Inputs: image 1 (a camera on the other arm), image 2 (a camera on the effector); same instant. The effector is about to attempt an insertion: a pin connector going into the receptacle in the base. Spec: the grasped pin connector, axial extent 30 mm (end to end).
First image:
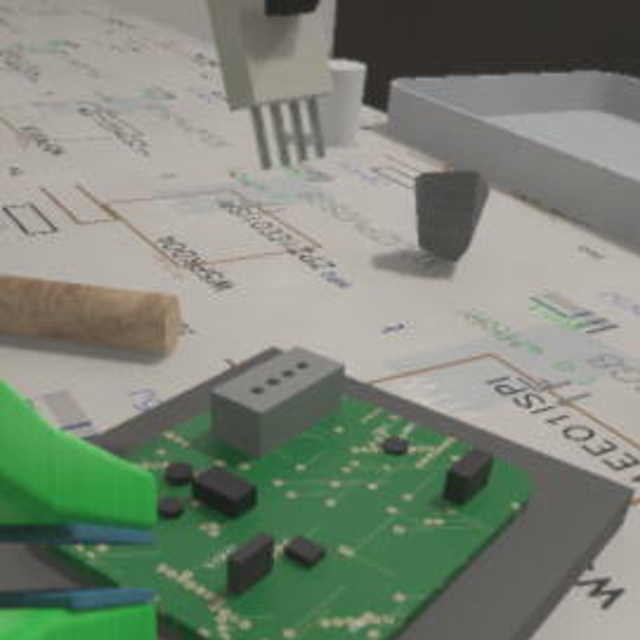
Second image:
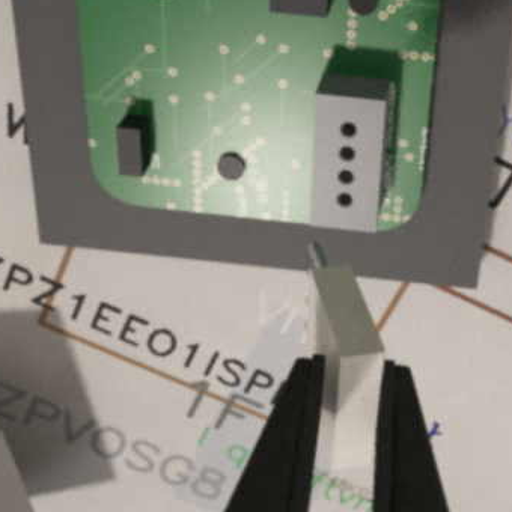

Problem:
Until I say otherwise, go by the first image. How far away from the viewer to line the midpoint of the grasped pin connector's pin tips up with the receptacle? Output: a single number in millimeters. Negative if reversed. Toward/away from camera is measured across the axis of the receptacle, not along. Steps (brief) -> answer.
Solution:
The first image: tip at [294, 163], receptacle at [280, 377]
The second image: tip at [312, 286], receptacle at [346, 165]
Let g be the gap along the axis, d the offset away from the first image's camera, and s the offset to the right in the first image
s ≈ 0.9 mm
In the first image it looks 37.3 mm out along the axis: 0.89 g + 0.45 d = 37.3
In the second image it looks -0.1 mm across the axis (right is positive): 0.74 d - 0.67 s = -0.1
Solving: g = 41.6 mm, d = 0.7 mm
Answer: -0.7

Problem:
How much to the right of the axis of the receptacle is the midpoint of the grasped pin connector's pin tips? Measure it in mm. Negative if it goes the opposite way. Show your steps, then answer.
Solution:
Tip at [294, 163], receptacle at [280, 377]
Gap along the axis ≈ 41.5 mm
Pushed straight in, it lands at [284, 375]
Its miss has a component of 4.4 px to the right
Scale that way ≈ 4.78 px/mm
Offset = 4.4 / 4.78 = 0.9 mm
Answer: 0.9

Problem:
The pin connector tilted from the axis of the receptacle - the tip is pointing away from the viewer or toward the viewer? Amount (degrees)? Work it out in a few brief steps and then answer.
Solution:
If it were straight, the pin connector would be seen about 76° from end-on
It's seen about 91° from end-on
Its tail end leans 91 - 76 = 15° away from the viewer, so its tip points toward the viewer
Answer: Toward, 15 deg

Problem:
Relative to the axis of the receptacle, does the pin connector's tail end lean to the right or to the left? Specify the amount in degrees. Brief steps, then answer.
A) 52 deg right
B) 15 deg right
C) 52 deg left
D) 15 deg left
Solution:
Tip at [294, 163]
20 mm back along its center line: [270, 35]
If it were straight, that would be at [301, 32]
The difference has a component of 30.8 px to the left
At about 6.03 px/mm, that's 30.8 / 6.03 = 5.1 mm
Its tail end leans asin(5.1 / 20) = 15° that way, so its tip points to the right
Answer: D

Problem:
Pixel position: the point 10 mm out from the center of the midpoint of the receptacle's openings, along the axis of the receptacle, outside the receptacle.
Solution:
[282, 331]

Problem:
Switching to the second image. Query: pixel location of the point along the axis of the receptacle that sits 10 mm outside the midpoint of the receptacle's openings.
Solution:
[339, 189]

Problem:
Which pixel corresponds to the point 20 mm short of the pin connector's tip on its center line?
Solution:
[340, 365]

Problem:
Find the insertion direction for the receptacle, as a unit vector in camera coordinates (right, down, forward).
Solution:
[0.05, -0.50, 0.86]

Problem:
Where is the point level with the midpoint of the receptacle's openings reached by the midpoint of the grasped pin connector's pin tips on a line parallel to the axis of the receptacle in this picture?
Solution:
[344, 170]
